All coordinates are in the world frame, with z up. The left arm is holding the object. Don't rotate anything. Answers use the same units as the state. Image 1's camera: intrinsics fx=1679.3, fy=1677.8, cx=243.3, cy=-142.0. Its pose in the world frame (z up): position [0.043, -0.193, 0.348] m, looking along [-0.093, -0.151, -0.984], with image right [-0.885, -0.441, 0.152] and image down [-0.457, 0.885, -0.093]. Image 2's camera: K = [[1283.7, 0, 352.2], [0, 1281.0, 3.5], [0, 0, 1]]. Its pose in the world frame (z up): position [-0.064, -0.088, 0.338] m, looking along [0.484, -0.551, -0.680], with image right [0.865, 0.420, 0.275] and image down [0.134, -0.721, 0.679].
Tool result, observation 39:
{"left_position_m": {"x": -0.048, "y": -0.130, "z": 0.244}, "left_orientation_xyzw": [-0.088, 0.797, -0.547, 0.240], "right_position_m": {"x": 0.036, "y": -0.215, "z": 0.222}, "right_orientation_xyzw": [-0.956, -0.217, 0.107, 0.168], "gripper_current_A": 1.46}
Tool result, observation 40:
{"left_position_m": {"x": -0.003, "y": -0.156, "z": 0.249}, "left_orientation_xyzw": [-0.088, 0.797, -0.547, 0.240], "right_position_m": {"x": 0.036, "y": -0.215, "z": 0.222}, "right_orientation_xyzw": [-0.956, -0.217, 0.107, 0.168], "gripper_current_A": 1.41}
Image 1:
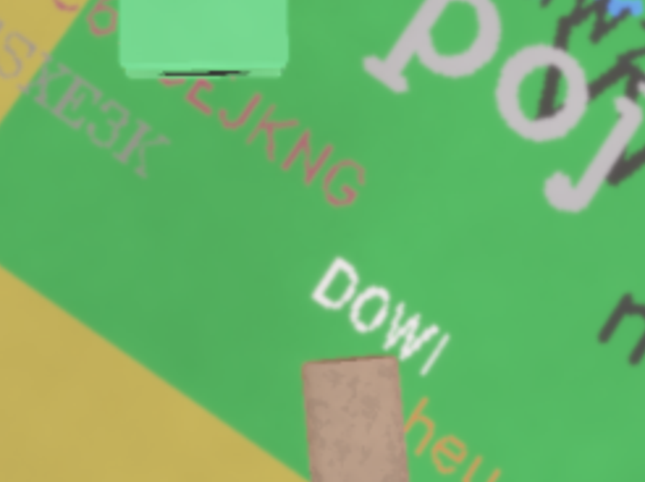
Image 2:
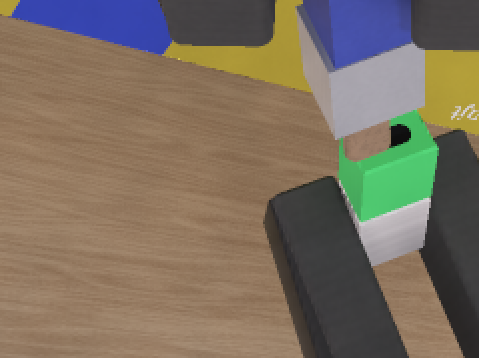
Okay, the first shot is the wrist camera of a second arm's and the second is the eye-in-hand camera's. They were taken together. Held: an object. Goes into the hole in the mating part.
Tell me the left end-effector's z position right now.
0.249

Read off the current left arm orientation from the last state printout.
[-0.088, 0.797, -0.547, 0.240]

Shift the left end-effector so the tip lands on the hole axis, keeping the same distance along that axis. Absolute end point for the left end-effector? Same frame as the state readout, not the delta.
{"x": 0.003, "y": -0.152, "z": 0.238}
